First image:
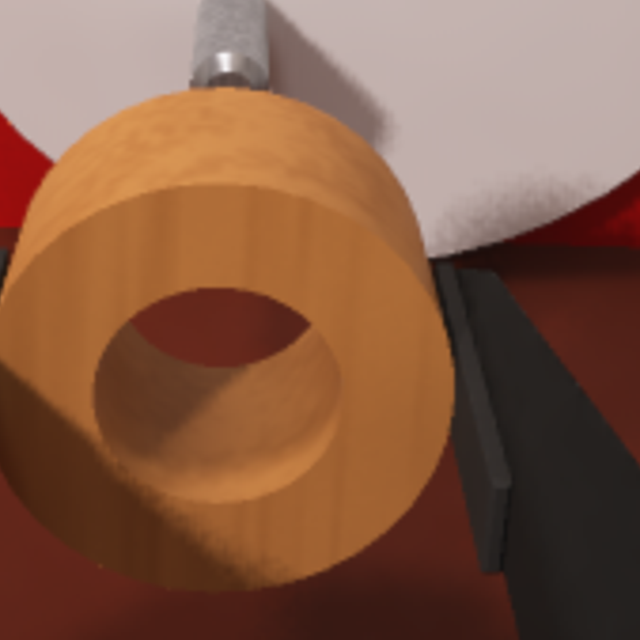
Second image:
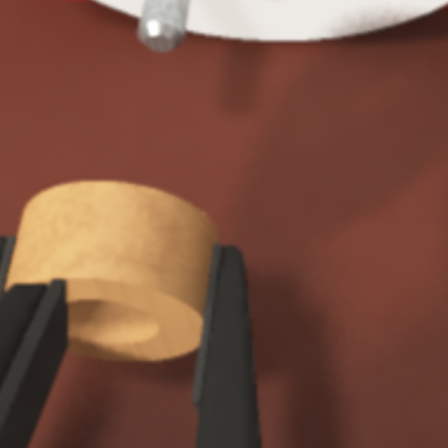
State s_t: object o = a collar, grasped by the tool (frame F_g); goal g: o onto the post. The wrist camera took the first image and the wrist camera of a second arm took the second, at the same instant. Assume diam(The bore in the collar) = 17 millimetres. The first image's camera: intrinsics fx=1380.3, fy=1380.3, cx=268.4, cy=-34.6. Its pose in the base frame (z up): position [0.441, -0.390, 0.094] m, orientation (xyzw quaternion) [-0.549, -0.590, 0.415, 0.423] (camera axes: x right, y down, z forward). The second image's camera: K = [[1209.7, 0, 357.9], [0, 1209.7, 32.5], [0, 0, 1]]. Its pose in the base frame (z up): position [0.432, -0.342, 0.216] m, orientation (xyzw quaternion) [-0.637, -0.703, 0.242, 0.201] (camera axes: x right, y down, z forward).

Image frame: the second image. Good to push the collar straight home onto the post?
Yes. It's lined up and straight, so slide it straight on.
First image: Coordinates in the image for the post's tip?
(229, 95)
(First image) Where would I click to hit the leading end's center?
(221, 274)
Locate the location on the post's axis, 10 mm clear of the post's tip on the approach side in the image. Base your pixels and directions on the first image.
(227, 134)
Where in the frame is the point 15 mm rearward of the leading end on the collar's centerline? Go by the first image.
(218, 386)
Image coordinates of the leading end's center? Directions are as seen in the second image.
(122, 228)
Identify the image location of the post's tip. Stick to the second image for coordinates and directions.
(159, 43)
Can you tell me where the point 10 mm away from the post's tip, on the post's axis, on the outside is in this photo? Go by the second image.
(151, 88)
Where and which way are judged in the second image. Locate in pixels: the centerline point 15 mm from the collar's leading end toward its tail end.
(106, 314)
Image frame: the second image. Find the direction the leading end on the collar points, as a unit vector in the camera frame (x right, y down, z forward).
[0.05, -0.80, 0.60]
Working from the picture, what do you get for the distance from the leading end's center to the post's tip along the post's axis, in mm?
38.5 mm
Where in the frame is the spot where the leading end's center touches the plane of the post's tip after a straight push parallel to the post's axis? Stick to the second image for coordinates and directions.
(158, 40)
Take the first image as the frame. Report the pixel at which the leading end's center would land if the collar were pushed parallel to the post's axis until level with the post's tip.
(229, 87)
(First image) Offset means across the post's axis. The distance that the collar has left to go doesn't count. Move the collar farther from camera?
Yes
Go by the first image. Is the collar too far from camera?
No
